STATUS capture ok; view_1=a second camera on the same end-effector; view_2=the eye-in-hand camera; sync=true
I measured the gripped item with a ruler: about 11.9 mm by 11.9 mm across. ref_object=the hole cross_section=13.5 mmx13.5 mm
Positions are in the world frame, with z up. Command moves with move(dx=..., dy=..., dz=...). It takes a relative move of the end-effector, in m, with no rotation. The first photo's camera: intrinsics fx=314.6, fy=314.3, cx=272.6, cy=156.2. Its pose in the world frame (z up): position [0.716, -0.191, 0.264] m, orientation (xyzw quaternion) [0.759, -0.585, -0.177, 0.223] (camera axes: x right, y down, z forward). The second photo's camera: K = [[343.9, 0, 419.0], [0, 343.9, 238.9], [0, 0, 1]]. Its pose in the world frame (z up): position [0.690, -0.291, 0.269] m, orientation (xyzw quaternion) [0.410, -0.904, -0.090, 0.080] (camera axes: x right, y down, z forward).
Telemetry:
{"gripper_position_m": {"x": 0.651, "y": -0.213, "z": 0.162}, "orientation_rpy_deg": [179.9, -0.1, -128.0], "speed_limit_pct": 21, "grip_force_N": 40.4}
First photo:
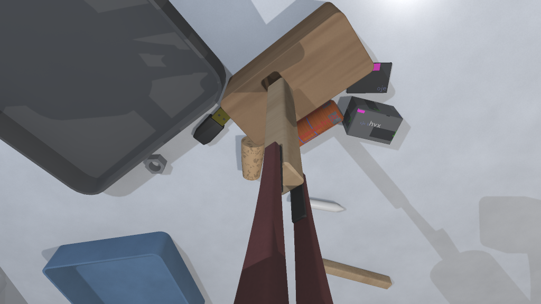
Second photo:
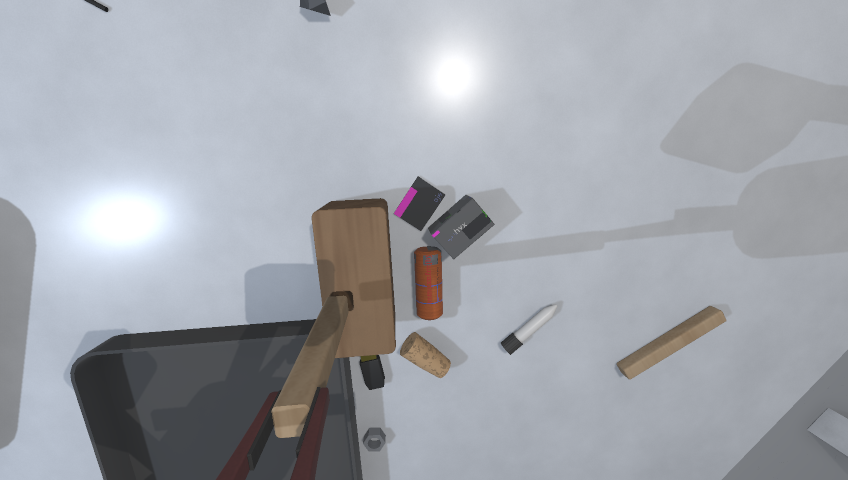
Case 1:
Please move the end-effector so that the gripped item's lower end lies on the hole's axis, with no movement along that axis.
move(dx=-0.004, dy=0.003, dz=0.000)
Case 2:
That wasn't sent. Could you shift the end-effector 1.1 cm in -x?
move(dx=-0.011, dy=0.000, dz=0.000)
